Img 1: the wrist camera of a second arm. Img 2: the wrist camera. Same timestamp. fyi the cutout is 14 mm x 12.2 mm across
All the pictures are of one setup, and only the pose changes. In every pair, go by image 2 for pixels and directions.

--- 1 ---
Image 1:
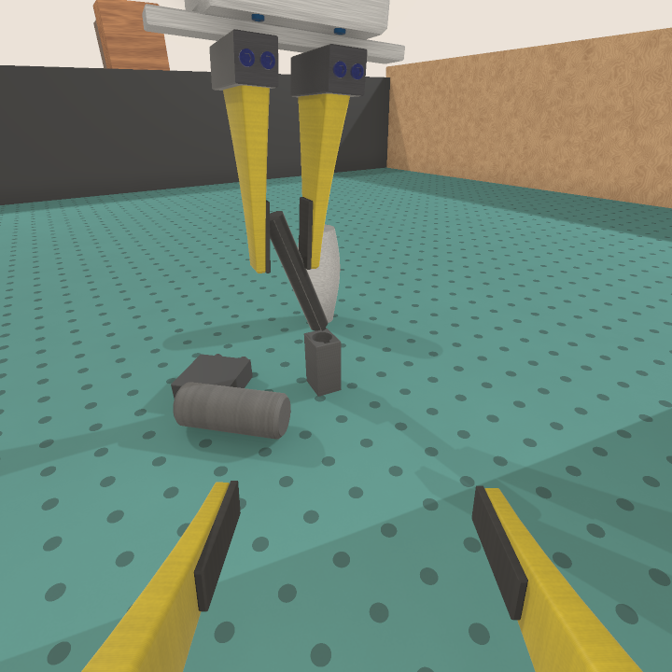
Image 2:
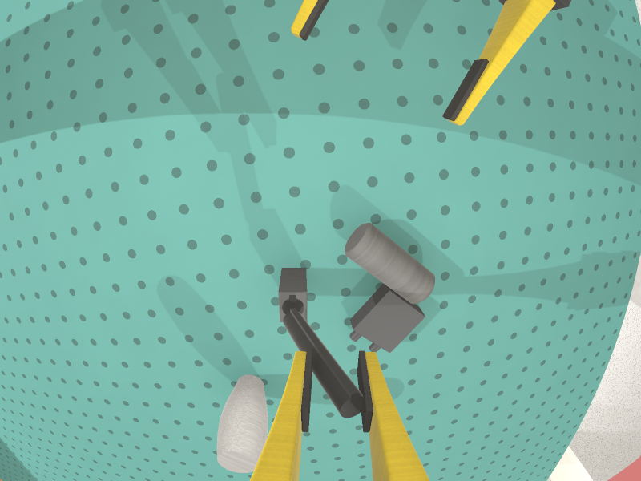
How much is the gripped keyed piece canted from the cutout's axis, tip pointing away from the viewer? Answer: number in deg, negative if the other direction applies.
2.3
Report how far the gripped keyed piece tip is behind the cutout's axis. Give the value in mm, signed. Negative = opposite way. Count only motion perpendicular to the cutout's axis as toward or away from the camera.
4
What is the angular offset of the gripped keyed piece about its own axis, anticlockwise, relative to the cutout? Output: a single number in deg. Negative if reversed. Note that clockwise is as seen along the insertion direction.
0.0
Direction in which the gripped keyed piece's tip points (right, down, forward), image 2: [-0.39, -0.27, 0.88]

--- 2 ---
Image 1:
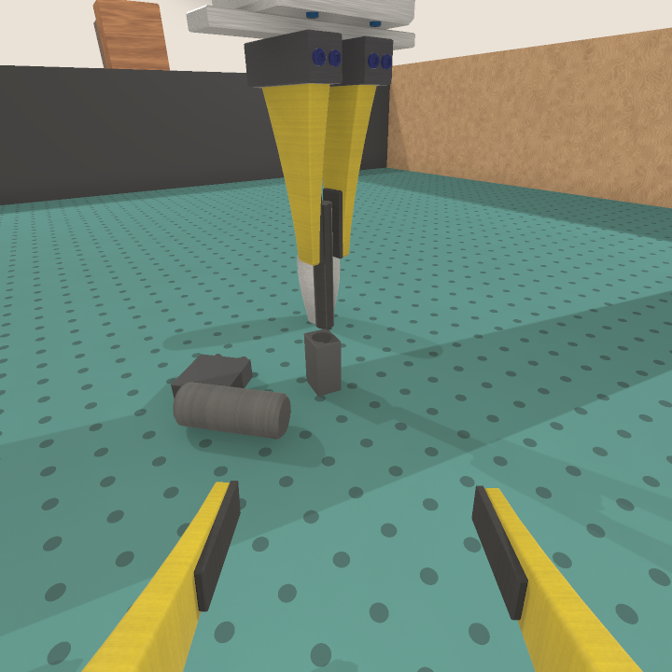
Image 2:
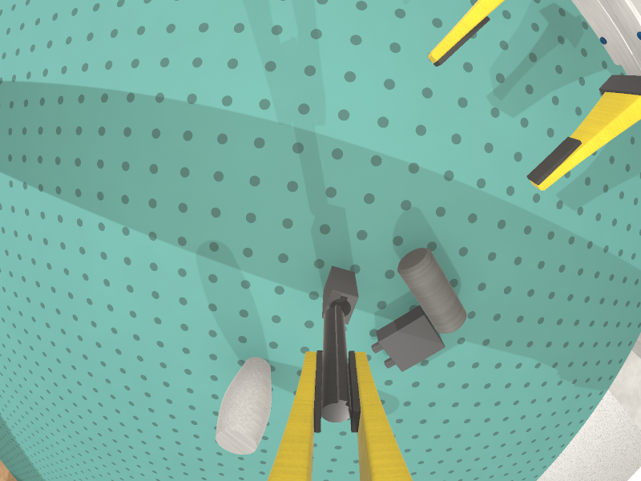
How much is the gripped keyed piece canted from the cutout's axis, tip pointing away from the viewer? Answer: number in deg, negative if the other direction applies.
0.2
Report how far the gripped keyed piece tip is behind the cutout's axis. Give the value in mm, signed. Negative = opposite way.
1
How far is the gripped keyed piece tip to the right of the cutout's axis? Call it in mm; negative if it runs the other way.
-4
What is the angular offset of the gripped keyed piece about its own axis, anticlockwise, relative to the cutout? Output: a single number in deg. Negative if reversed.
-1.8
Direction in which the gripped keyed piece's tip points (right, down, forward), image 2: [0.02, -0.31, 0.95]

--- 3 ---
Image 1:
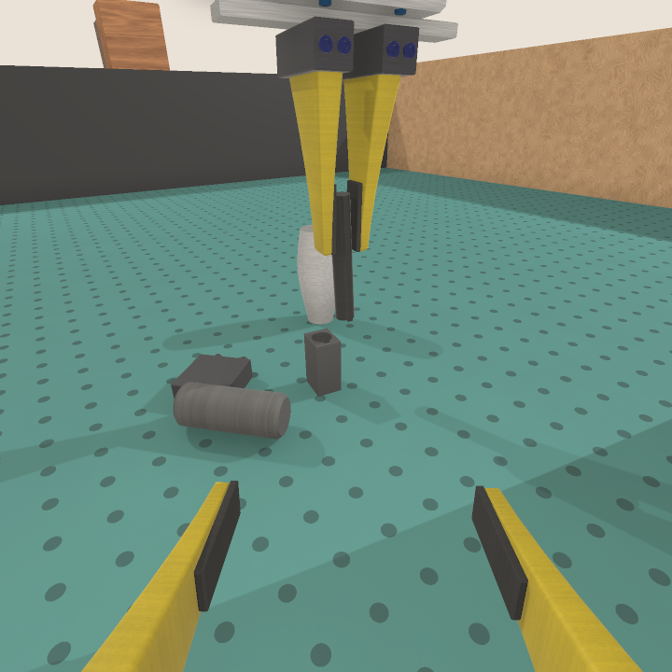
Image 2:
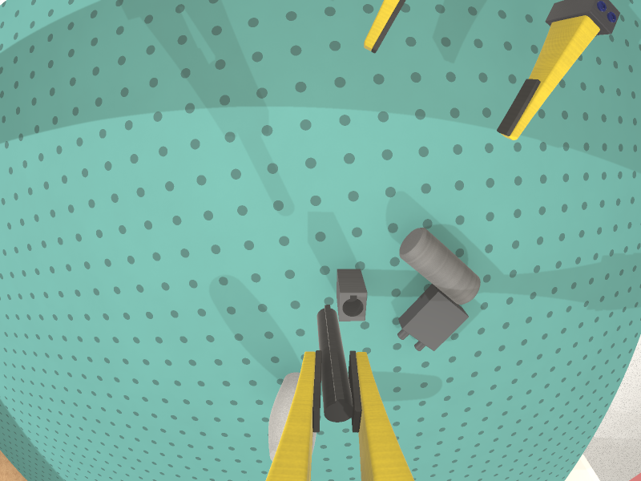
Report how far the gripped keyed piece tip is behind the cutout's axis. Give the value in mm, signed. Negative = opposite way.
-2
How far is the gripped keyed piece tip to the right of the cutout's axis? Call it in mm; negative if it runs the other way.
-15
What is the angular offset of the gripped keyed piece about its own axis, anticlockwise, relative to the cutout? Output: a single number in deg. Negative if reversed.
0.0
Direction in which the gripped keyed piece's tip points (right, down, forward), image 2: [-0.05, -0.31, 0.95]

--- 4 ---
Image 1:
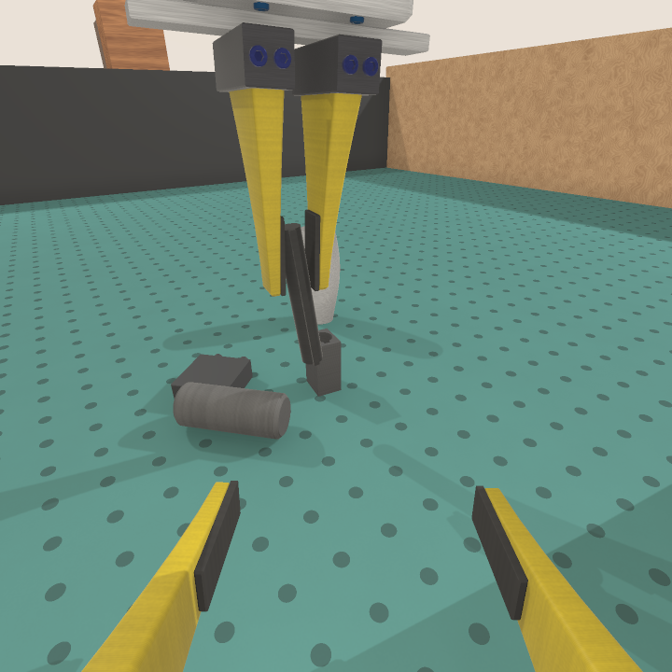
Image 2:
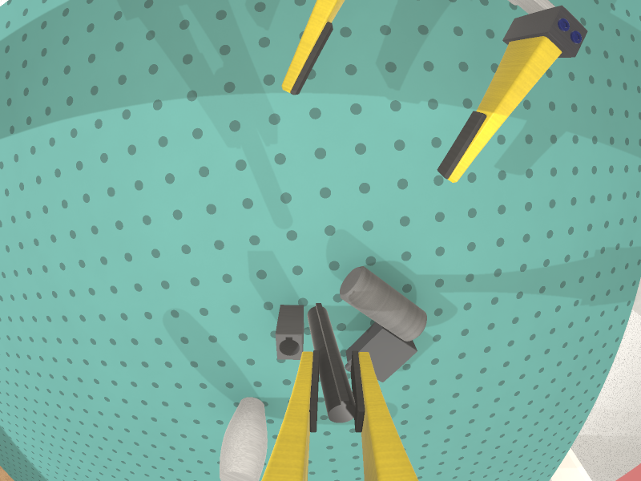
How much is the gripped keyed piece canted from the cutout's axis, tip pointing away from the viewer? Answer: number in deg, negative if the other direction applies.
-0.8
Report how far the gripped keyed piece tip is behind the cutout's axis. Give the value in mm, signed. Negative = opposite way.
-26
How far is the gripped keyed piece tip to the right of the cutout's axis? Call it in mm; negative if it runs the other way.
15
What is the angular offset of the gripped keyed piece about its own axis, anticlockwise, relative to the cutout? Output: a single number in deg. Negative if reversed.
-3.9
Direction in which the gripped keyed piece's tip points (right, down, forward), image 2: [-0.14, -0.34, 0.93]

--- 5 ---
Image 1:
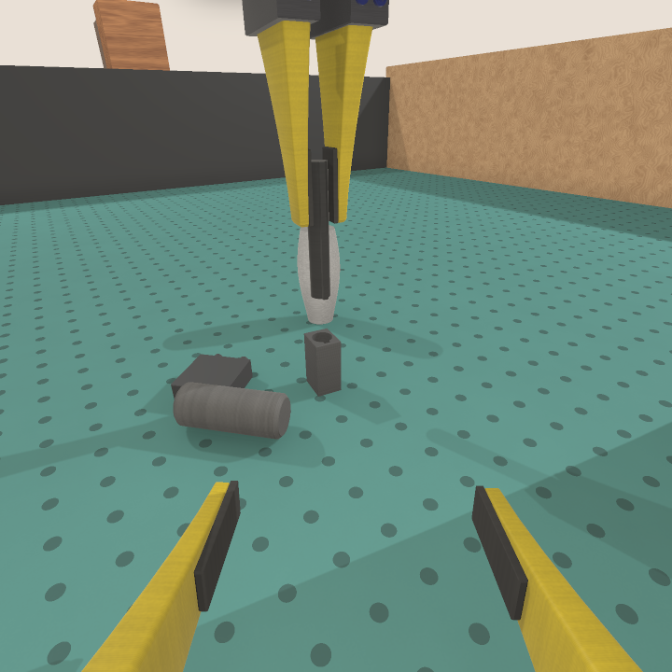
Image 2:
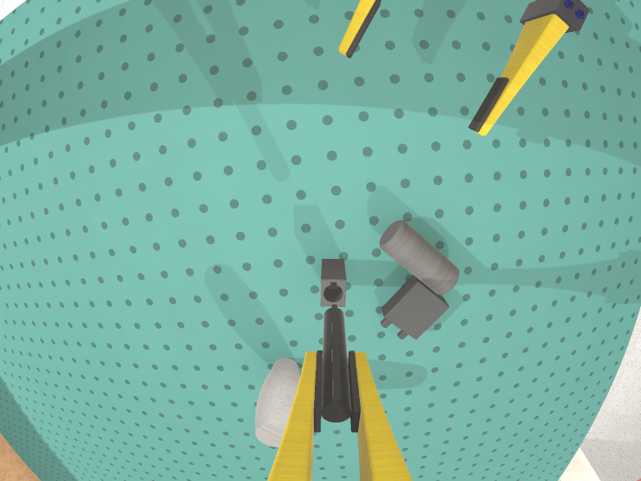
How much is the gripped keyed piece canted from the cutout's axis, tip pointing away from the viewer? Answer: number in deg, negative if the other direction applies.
0.0
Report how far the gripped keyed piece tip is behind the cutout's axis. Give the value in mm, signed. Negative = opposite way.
0
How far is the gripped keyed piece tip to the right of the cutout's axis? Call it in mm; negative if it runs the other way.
0
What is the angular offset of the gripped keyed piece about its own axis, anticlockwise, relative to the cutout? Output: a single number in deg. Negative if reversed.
0.0
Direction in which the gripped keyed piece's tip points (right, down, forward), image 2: [0.02, -0.31, 0.95]

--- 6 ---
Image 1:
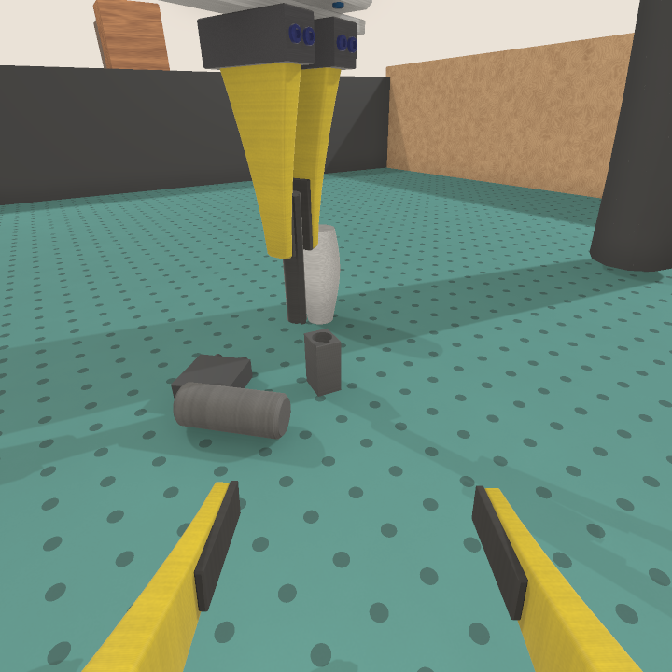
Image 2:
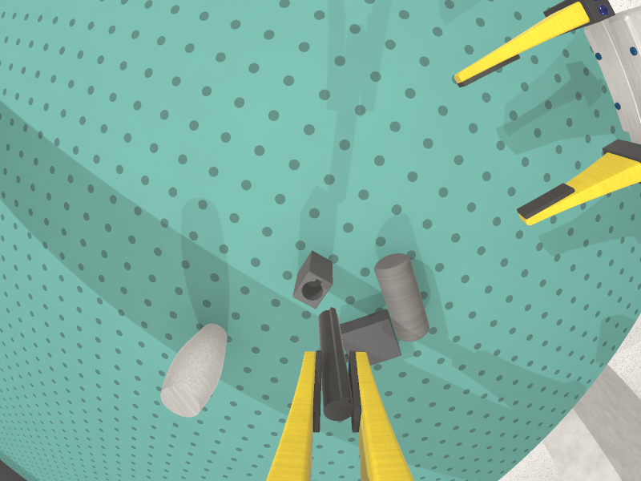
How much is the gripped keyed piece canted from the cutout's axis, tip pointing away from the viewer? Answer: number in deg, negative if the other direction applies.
2.6
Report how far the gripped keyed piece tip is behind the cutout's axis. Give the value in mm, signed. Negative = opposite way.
10
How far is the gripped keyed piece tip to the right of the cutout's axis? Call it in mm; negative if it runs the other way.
10
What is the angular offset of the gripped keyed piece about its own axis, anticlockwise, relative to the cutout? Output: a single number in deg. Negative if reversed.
11.1
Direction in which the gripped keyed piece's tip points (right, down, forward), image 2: [-0.03, -0.27, 0.96]
